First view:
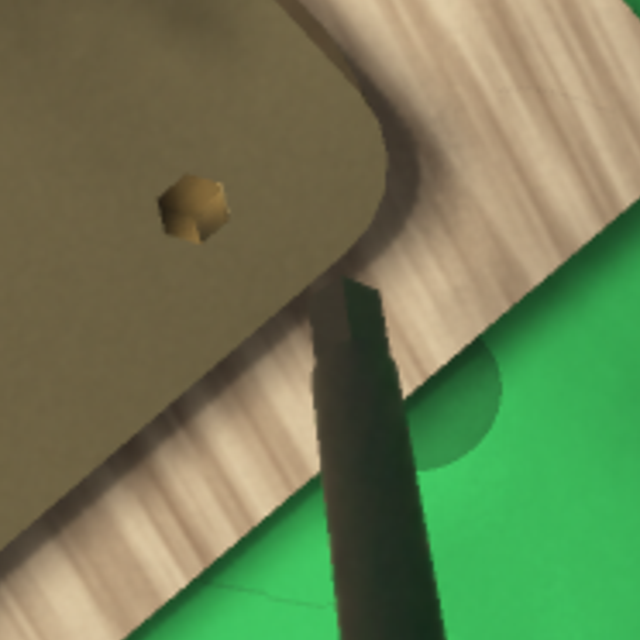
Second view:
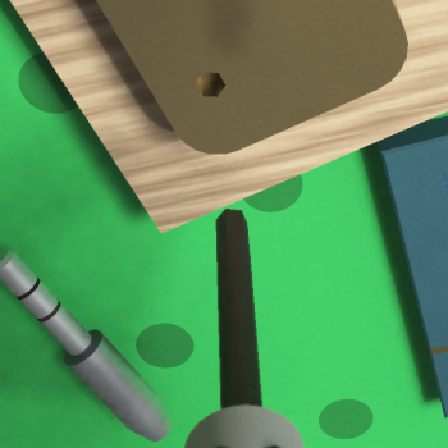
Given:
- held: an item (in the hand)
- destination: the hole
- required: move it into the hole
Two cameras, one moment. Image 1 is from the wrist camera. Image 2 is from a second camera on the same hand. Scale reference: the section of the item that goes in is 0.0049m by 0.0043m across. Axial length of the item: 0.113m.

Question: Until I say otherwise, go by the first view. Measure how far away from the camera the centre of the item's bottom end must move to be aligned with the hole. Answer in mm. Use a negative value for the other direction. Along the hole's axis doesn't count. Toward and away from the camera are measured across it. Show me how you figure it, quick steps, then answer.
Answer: The first view: tip at (345, 312), hole at (193, 209)
The second view: tip at (231, 220), hole at (210, 84)
Let g be the gap along the axis, d the offset away from the first view's camera, and s the offset to the right in the first view
s ≈ 6.9 mm
In the first view it looks 8.4 mm out along the axis: 0.35 g + 0.94 d - 0.04 s = 8.4
In the second view it looks 20.5 mm out along the axis: 0.45 g + 0.08 d + 0.89 s = 20.5
Solving: g = 32.4 mm, d = -2.8 mm
So: 2.8
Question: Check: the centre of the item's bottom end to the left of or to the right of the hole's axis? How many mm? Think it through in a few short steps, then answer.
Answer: Tip at (345, 312), hole at (193, 209)
Gap along the axis ≈ 32.8 mm
Pushed straight in, it lands at (274, 138)
Its miss has a component of 99.8 px to the right
Scale that way ≈ 14.53 px/mm
Offset = 99.8 / 14.53 = 6.9 mm
So: Right, 6.9 mm
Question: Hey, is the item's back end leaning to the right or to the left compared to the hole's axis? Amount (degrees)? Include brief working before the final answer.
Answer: Tip at (345, 312)
30 mm back along its center line: (378, 539)
If it were straight, that would be at (435, 532)
The difference has a component of 56.2 px to the left
At about 20.19 px/mm, that's 56.2 / 20.19 = 2.8 mm
Its back end leans asin(2.8 / 30) = 5° that way, so its tip points to the right
So: Left, 5 deg
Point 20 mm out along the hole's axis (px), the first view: (226, 315)
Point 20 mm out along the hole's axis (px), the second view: (209, 141)
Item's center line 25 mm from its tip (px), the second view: (236, 308)
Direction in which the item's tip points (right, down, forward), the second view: [-0.04, -0.50, 0.87]
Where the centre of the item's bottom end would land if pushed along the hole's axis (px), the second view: (229, 118)
